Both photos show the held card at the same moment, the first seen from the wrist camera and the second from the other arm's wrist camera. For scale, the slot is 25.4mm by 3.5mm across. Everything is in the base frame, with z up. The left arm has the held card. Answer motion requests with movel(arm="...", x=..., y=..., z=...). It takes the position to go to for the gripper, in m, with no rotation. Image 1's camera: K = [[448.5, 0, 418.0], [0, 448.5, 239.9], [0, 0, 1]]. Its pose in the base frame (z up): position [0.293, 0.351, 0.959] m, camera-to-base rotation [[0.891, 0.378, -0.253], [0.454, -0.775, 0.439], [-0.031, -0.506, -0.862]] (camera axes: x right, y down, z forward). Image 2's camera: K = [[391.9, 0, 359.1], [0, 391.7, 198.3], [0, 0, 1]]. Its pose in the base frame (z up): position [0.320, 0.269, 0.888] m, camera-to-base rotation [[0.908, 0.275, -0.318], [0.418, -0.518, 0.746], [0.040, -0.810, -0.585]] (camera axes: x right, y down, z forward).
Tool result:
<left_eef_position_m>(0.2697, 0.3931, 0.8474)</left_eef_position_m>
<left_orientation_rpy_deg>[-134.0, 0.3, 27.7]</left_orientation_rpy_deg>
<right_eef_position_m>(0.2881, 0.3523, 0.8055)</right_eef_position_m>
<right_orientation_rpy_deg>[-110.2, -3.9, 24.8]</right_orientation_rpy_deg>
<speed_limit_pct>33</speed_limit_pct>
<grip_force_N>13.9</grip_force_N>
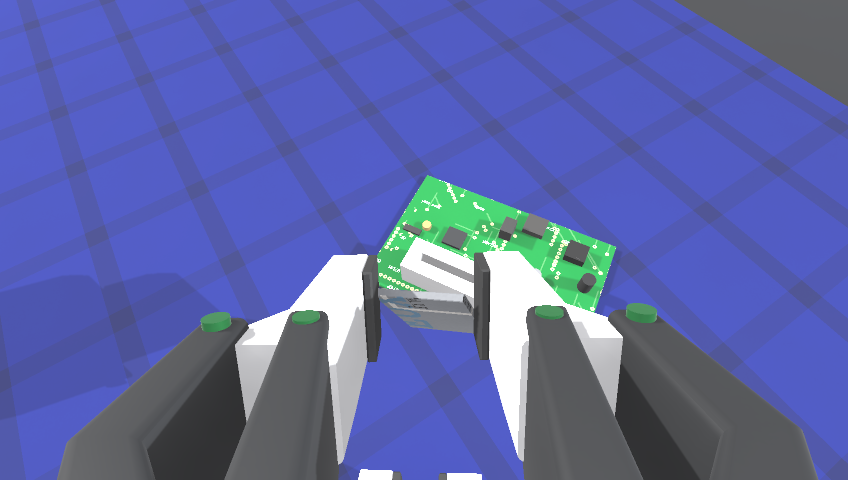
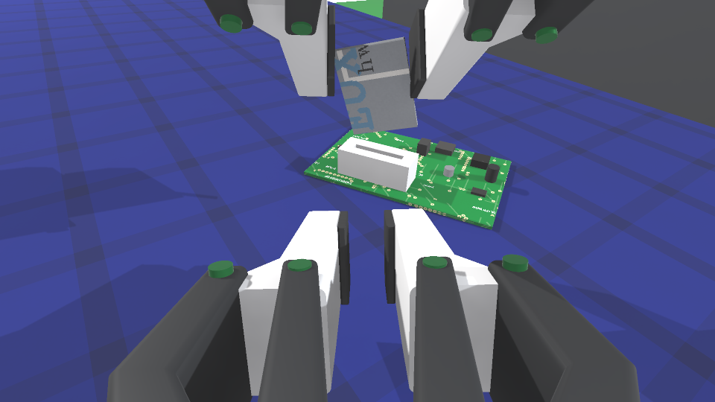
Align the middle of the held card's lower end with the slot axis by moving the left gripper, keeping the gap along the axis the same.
movel(arm="left", x=0.2555, y=0.4256, z=0.8474)
